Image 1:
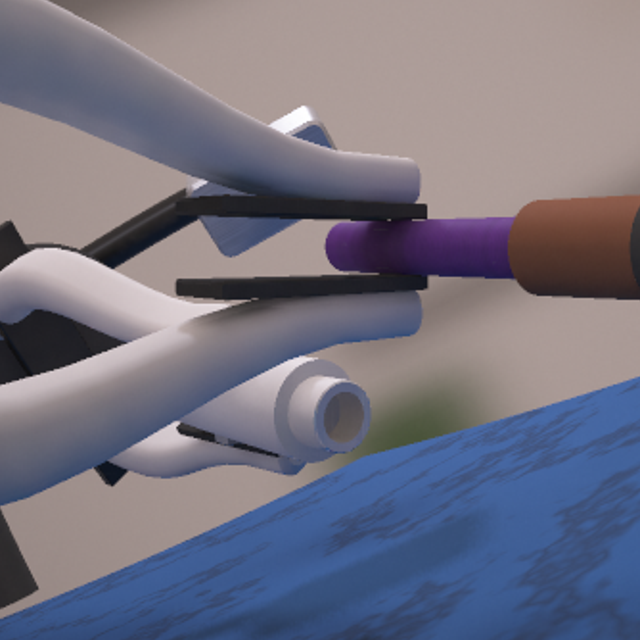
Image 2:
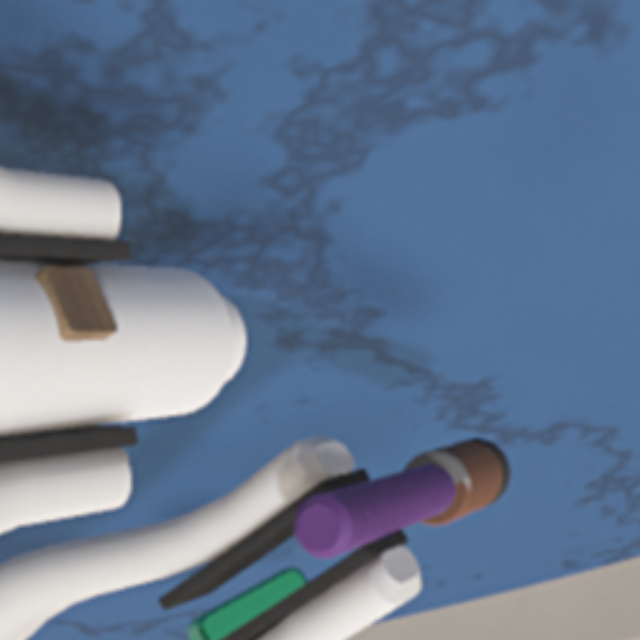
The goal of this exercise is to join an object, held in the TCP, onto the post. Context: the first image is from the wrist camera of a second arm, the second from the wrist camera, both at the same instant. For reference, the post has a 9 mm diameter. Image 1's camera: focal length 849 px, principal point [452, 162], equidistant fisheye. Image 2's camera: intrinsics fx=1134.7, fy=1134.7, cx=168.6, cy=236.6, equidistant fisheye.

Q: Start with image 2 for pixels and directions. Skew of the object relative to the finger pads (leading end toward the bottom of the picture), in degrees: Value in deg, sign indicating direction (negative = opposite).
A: 0
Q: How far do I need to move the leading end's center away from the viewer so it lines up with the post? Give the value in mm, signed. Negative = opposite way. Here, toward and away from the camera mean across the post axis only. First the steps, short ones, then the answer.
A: Leading end at [206, 339], post at [318, 528]
Gap along the axis ≈ 0.6 mm
Pushed straight on, it lands at [208, 339]
Its miss has a component of 83.8 px away from the viewer
Scale that way ≈ 6.27 px/mm
Offset = 83.8 / 6.27 = 13.4 mm
Answer: -13.4
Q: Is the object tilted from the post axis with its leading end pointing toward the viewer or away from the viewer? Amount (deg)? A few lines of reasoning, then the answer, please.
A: If it were straight, the object would be seen about 31° from end-on
It's seen about 35° from end-on
Its rear end leans 35 - 31 = 4° away from the viewer, so its leading end points toward the viewer
Answer: toward, 4°
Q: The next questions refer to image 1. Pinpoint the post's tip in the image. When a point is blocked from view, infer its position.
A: [341, 246]
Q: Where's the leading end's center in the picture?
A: [344, 417]
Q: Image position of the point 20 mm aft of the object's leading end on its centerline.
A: [281, 403]
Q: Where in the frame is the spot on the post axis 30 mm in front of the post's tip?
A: [259, 245]
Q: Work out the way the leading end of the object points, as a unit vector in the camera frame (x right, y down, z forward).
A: [0.73, -0.08, -0.68]
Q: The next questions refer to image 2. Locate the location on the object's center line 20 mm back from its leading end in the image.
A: [118, 343]
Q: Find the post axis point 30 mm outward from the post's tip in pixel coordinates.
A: [207, 564]
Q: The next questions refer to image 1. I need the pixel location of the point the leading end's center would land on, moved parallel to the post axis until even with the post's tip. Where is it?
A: [346, 418]
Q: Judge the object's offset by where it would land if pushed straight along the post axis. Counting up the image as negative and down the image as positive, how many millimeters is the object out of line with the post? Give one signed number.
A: +30.9 mm
